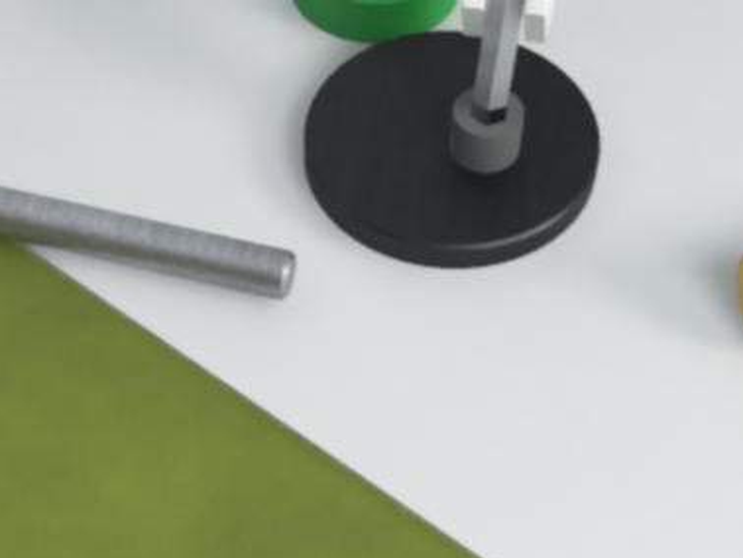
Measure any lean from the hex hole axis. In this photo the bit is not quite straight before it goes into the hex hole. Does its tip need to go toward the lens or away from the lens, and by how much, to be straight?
Away from the lens, 2°
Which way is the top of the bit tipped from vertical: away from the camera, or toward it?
away
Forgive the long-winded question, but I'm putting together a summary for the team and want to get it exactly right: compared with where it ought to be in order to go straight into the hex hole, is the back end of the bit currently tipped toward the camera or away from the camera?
Away
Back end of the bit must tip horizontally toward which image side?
Left
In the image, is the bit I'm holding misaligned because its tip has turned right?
No
